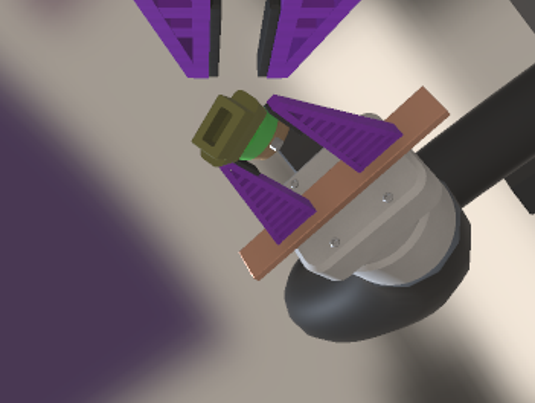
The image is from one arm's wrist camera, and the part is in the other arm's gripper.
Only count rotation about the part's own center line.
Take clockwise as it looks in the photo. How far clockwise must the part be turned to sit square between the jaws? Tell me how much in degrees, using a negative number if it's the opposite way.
14
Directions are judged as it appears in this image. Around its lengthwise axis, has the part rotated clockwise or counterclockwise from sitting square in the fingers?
counterclockwise
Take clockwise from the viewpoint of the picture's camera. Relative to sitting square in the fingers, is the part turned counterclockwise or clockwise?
counterclockwise
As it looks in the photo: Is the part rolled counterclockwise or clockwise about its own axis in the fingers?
counterclockwise
